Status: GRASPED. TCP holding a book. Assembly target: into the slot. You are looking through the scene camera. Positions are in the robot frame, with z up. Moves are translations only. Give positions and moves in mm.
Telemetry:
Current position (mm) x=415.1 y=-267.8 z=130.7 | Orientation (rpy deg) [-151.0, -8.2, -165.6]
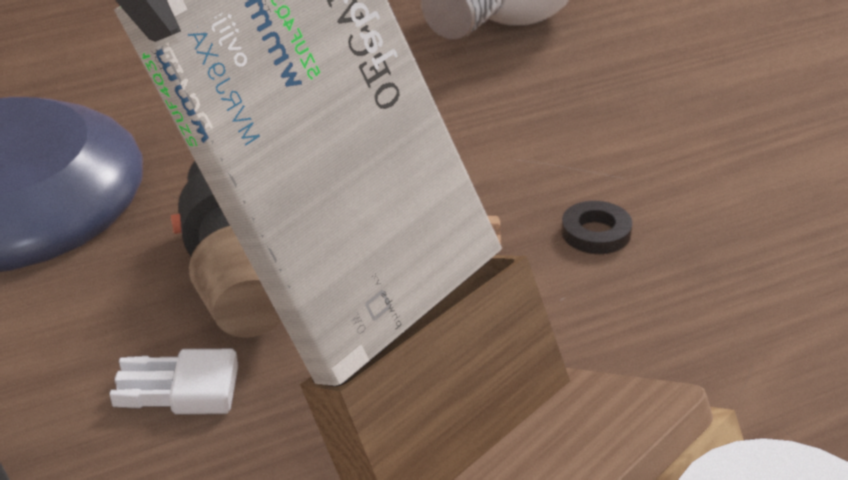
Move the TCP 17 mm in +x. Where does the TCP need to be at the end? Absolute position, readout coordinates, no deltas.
x=432.1 y=-267.8 z=130.7
